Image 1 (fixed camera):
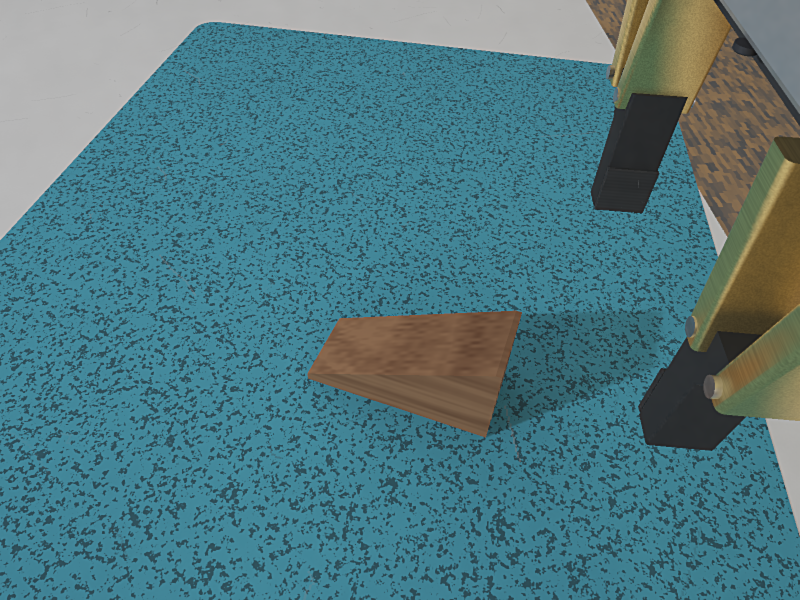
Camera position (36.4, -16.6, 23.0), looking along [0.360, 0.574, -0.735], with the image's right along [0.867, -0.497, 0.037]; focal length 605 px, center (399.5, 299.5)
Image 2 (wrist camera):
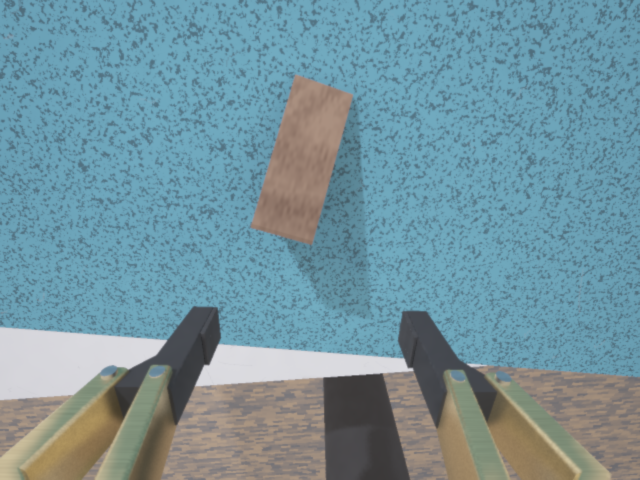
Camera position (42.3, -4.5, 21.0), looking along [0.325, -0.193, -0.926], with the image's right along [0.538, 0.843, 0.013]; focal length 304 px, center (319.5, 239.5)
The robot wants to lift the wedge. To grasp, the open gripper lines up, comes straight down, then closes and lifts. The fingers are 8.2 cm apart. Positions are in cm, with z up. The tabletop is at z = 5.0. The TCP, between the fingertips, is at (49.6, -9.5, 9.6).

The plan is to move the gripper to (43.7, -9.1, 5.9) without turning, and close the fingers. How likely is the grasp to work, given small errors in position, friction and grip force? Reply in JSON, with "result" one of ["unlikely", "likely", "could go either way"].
{"result": "likely"}

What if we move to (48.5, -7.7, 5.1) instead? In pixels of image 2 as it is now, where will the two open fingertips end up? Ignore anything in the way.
(255, 244) and (398, 248)

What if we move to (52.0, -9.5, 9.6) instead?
(252, 357) and (422, 360)

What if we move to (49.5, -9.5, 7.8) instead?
(229, 300) and (390, 303)

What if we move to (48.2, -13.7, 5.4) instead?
(169, 293) and (307, 296)
